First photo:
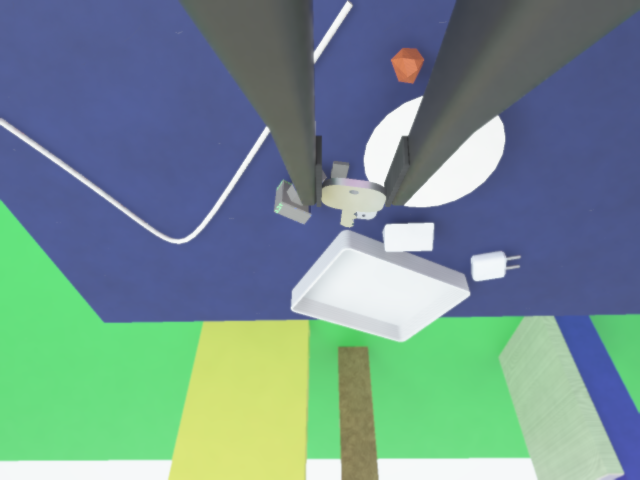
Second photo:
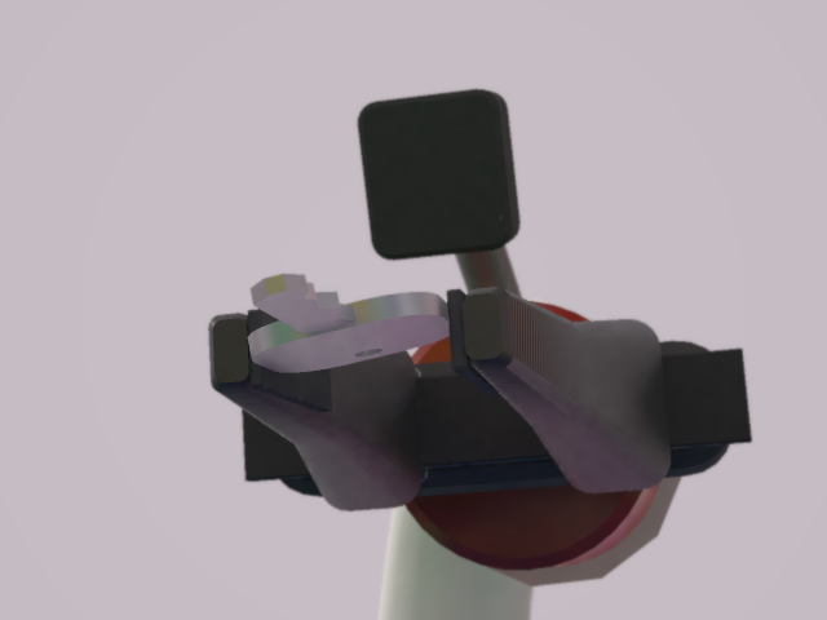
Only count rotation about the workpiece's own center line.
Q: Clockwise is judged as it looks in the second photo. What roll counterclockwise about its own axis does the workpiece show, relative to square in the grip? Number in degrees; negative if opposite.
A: 8

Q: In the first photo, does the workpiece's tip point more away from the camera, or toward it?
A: away

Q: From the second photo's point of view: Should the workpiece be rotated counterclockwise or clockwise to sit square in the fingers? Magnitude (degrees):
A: 8° clockwise
